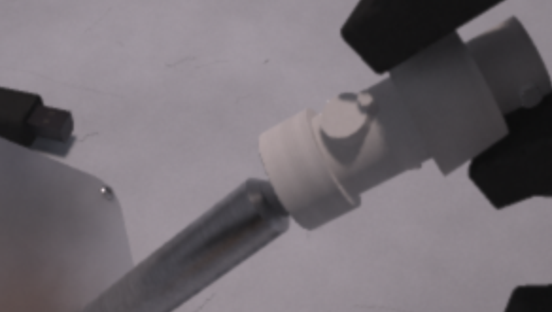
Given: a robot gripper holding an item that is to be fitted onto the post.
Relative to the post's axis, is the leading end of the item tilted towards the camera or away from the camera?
Towards
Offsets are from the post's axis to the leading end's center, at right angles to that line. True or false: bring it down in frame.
True
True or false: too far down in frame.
False
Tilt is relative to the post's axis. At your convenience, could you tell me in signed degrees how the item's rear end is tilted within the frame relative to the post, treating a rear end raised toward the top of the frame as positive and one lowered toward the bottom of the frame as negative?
-9°
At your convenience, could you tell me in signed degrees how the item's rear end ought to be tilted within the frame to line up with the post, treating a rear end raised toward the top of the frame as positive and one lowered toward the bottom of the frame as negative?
+9°
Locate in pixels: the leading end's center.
(286,181)
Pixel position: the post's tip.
(276,198)
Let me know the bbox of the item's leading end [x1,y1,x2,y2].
[257, 134, 314, 231]
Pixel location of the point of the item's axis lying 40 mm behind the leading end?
(485,78)
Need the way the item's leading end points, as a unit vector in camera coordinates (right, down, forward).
[-0.83, 0.43, 0.36]
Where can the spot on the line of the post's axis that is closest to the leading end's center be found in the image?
(292,186)
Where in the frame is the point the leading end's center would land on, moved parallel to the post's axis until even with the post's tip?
(270,194)
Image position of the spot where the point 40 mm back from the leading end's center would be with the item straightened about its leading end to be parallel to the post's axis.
(465,46)
